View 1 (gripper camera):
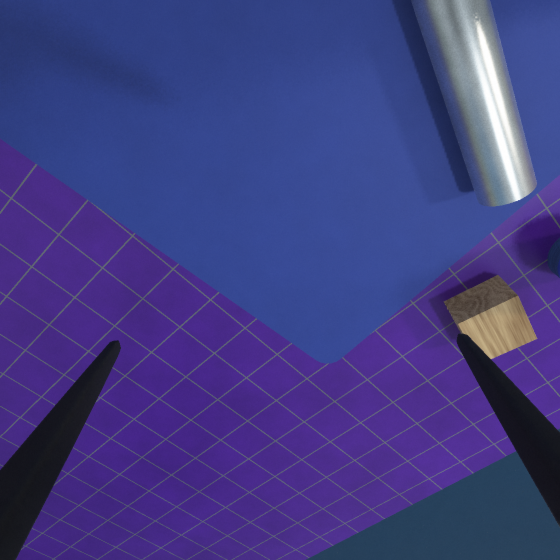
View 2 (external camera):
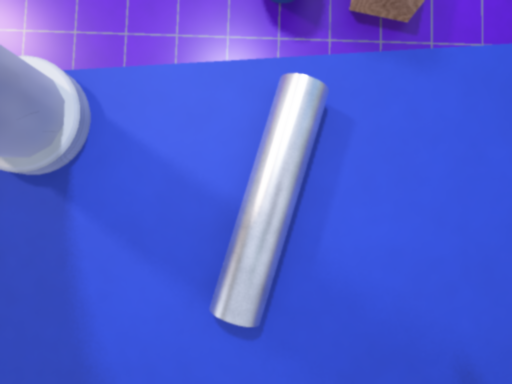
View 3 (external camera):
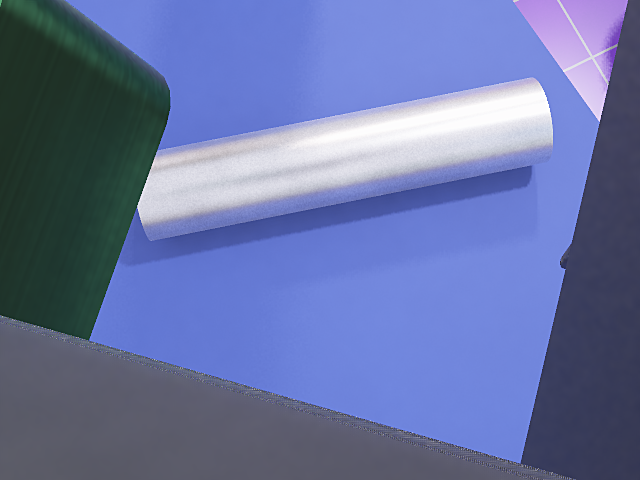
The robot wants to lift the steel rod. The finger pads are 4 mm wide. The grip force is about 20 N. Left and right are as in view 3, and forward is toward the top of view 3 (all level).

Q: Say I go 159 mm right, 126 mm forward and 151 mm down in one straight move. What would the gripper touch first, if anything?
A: Nothing
